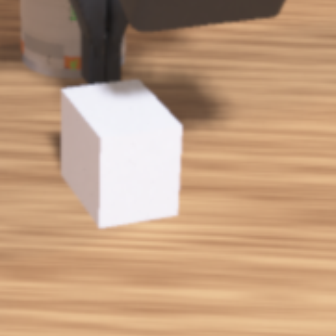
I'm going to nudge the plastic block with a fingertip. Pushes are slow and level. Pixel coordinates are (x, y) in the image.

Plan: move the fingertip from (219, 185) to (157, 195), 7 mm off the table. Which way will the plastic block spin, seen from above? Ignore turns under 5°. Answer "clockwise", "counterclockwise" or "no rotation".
clockwise

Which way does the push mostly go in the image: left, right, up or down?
left
